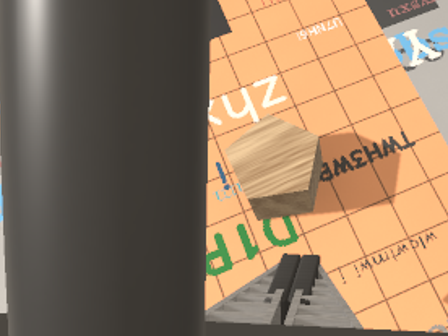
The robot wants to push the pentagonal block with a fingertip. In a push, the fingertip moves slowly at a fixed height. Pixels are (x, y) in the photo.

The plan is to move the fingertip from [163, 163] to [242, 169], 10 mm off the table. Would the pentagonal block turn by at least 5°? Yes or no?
No

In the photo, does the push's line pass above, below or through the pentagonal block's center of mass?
Through it

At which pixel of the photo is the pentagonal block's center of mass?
[277, 169]

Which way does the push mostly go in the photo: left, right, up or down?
right
